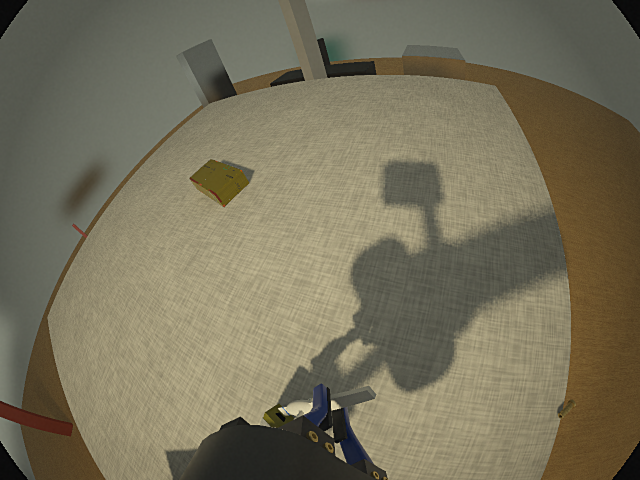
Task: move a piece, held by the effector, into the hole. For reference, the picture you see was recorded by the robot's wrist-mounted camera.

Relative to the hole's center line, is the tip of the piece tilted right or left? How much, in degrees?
Left, 30°
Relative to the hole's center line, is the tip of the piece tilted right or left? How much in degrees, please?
Left, 30°
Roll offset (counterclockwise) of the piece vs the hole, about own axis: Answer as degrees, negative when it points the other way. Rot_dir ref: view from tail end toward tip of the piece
13
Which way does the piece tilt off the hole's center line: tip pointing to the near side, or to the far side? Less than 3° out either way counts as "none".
Far side
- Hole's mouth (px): (281, 416)
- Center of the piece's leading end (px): (282, 410)
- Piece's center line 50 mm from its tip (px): (341, 400)
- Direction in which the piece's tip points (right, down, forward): [-0.69, 0.57, 0.45]
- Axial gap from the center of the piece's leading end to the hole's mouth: 4.6 mm
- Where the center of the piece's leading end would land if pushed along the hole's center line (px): (281, 413)
